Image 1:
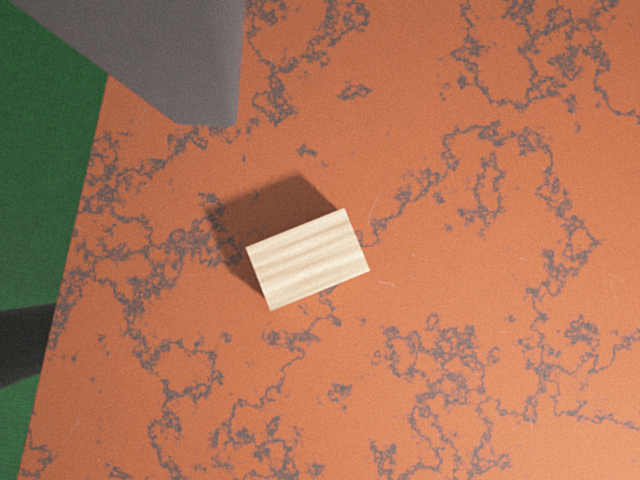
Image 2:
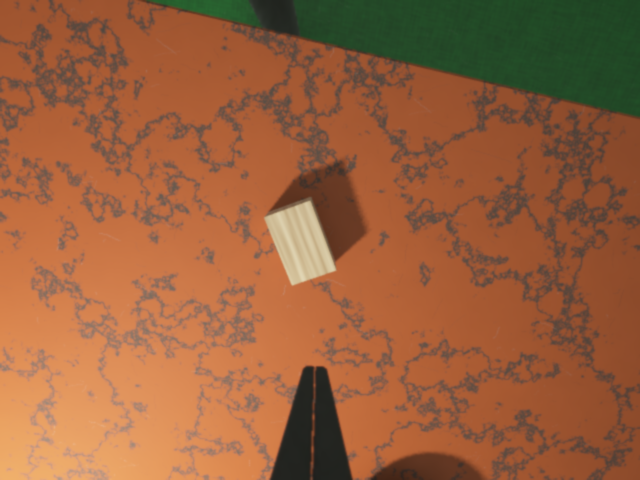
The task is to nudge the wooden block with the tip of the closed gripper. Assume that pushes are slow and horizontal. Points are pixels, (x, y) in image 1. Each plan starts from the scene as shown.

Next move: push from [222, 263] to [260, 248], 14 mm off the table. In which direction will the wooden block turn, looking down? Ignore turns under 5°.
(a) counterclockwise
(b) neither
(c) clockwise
c

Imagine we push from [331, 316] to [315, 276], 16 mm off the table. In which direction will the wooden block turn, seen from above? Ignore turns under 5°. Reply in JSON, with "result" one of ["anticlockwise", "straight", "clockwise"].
{"result": "straight"}

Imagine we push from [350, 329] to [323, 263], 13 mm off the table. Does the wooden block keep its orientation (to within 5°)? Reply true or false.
false
